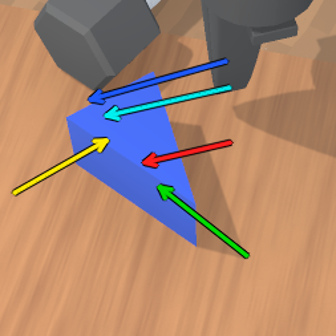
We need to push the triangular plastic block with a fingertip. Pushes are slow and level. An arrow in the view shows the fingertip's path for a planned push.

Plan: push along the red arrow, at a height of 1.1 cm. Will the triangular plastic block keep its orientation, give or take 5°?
Yes.
